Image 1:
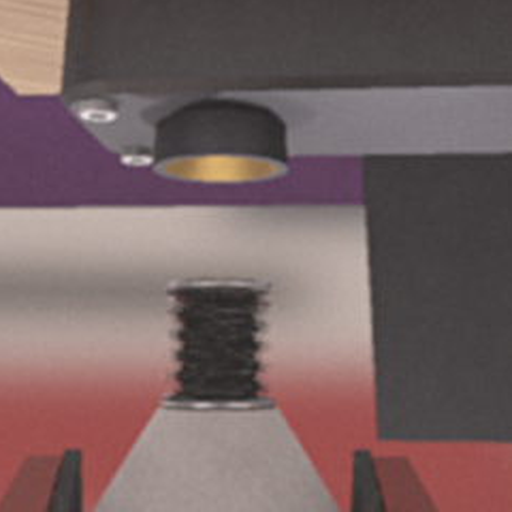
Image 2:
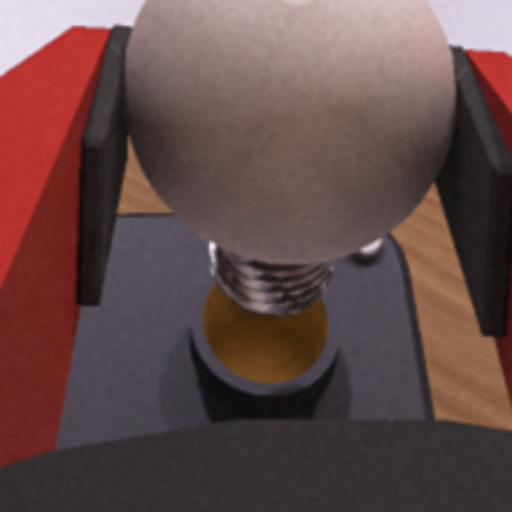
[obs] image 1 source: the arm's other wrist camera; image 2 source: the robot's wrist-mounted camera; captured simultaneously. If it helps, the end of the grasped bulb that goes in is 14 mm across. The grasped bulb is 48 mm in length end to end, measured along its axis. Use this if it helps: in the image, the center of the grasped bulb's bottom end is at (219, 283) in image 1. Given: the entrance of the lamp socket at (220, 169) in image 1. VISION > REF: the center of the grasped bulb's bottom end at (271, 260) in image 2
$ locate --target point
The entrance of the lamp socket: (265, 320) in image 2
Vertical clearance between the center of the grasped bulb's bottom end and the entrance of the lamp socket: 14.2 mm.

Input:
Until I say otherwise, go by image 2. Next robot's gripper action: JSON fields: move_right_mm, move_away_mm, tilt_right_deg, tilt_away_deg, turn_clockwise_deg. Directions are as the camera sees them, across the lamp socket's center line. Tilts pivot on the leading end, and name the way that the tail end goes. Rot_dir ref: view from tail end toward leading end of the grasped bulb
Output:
{"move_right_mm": 0.0, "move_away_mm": 0.2, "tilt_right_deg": 0, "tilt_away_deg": 0, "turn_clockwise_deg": 0}
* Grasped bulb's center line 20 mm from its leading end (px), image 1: (217, 465)
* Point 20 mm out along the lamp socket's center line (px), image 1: (218, 333)
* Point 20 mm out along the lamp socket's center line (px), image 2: (273, 231)
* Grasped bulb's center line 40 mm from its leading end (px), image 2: (291, 40)
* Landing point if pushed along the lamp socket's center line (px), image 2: (265, 322)
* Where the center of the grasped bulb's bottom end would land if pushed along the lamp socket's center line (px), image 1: (220, 169)
